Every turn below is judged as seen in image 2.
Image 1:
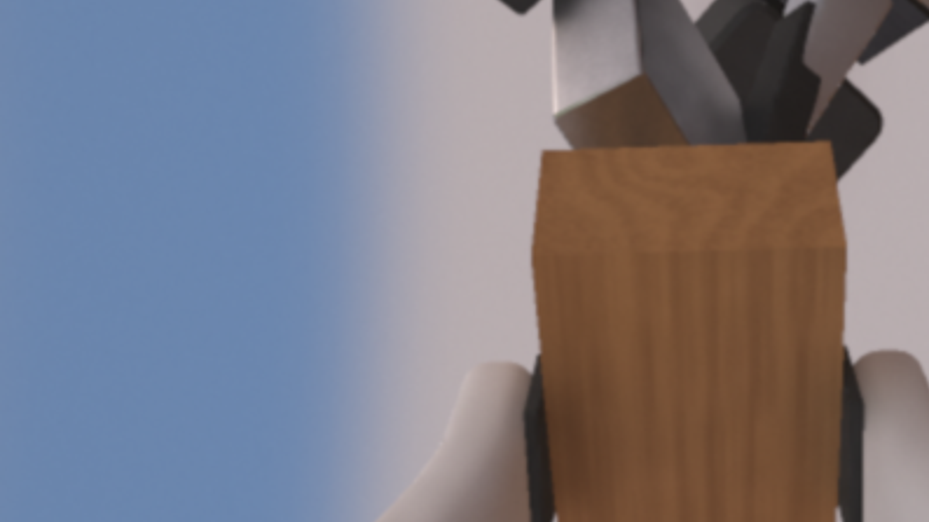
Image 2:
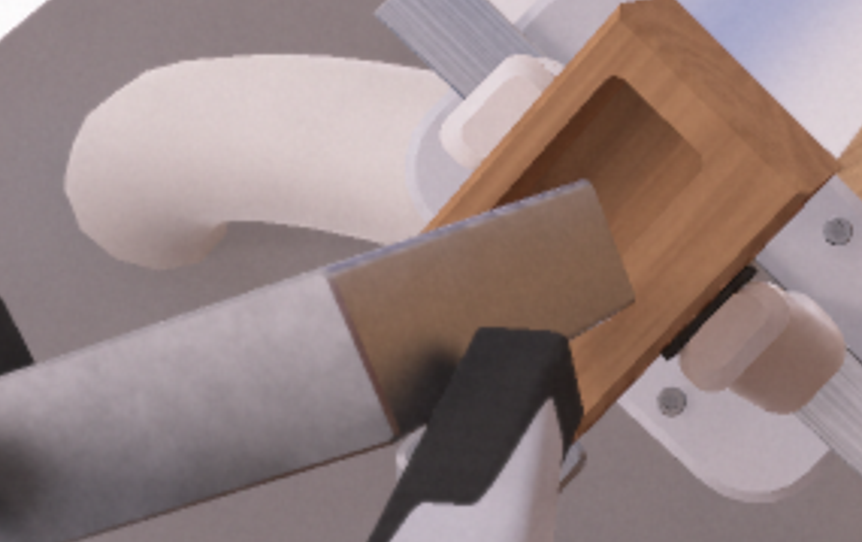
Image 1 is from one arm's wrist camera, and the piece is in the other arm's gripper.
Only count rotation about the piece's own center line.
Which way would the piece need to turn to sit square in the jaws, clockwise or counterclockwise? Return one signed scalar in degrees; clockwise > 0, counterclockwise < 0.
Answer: 21
